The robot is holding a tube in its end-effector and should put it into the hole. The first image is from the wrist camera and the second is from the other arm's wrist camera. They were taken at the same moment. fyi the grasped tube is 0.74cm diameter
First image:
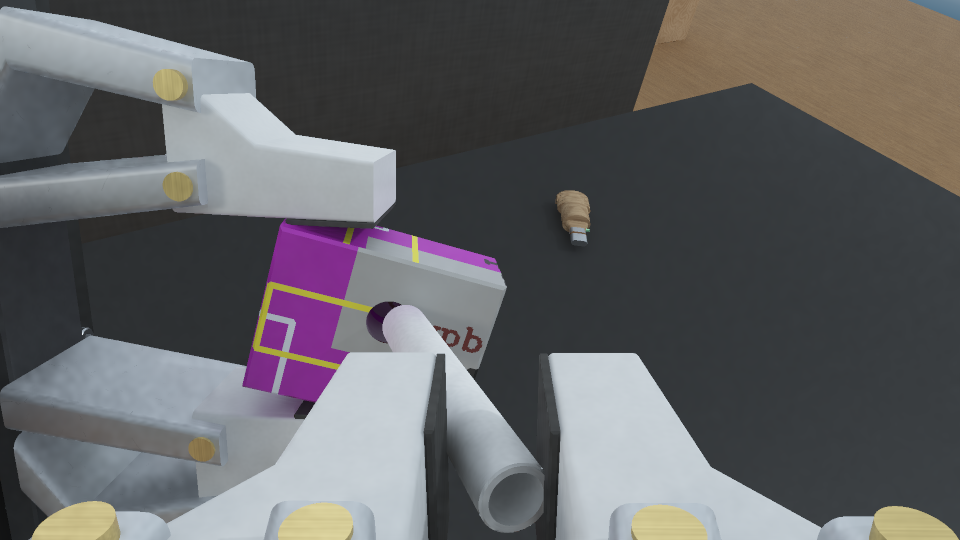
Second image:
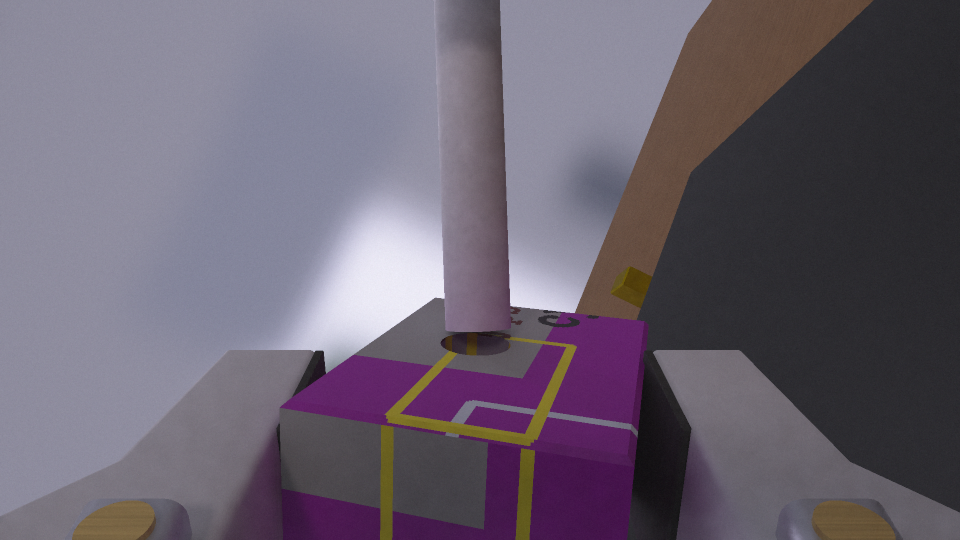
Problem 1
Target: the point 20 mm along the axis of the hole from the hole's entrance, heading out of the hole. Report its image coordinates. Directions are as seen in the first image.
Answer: [385, 379]
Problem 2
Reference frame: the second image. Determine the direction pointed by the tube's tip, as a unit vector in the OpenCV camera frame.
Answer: [0.03, 1.00, 0.02]
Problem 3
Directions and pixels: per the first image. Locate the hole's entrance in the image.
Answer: [389, 322]
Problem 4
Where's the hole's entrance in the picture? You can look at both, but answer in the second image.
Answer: [475, 343]
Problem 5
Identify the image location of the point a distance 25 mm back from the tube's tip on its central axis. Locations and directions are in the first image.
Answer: [443, 386]
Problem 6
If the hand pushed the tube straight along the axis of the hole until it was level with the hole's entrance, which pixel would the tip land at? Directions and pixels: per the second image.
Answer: [477, 336]
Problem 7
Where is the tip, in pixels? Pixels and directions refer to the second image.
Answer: [478, 328]
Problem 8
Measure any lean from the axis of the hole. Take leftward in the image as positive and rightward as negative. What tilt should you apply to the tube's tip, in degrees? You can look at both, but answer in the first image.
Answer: -12°
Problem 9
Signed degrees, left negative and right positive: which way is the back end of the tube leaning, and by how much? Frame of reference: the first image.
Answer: +12°
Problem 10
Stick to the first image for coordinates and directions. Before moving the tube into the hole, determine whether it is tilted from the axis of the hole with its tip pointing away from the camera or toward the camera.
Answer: Away
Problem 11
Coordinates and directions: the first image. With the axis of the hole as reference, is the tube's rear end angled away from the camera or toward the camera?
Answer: Toward
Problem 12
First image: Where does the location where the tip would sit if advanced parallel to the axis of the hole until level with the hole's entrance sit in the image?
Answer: [404, 323]
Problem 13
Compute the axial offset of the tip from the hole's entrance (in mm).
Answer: 1
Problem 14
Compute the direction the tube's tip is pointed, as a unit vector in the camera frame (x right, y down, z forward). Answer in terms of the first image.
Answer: [-0.31, -0.24, 0.92]
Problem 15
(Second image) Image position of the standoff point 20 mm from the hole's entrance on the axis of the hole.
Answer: [483, 157]
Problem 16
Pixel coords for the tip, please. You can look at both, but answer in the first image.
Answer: [404, 326]
